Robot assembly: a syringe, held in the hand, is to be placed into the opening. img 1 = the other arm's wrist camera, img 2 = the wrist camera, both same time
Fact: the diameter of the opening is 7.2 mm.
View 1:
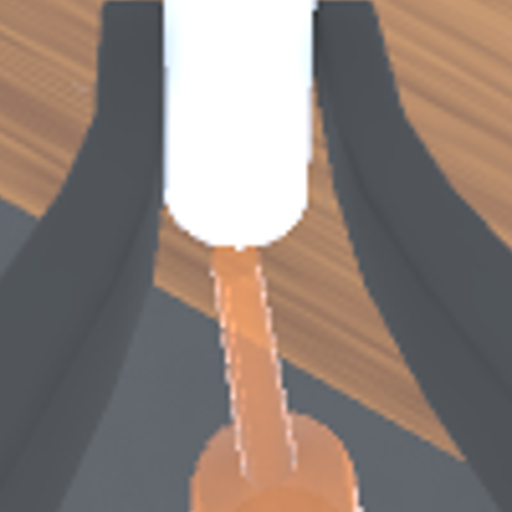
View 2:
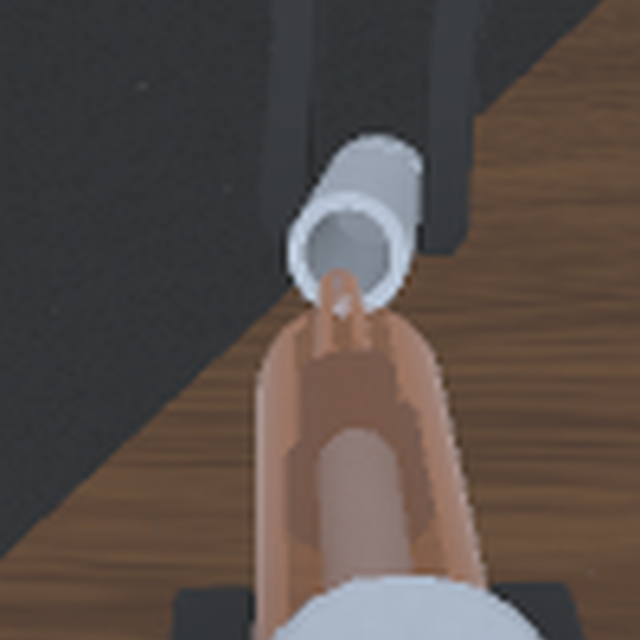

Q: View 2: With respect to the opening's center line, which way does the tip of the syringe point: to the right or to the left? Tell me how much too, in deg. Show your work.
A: Tip at [338, 291]
50 mm back along its center line: [364, 536]
If it were straight, that would be at [251, 484]
The difference has a component of 111.4 px to the right
At about 17.02 px/mm, that's 111.4 / 17.02 = 6.5 mm
Its rear end leans asin(6.5 / 50) = 7° that way, so its tip points to the left
Answer: left, 7°

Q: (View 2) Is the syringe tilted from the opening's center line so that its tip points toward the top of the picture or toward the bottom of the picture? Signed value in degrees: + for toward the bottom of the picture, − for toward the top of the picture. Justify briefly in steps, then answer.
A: Tip at [338, 291]
50 mm back along its center line: [364, 536]
If it were straight, that would be at [251, 484]
The difference has a component of 50.5 px toward the bottom of the picture
At about 17.64 px/mm, that's 50.5 / 17.64 = 2.9 mm
Its rear end leans asin(2.9 / 50) = 3° that way, so its tip points toward the top of the picture
Answer: -3
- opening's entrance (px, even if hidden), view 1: [235, 187]
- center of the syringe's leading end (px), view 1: [234, 258]
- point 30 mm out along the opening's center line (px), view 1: [230, 497]
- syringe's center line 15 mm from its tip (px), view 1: [258, 401]
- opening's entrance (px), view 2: [348, 253]
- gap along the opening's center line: 7.9 mm
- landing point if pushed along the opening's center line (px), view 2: [348, 269]
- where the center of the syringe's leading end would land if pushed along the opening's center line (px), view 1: [236, 172]
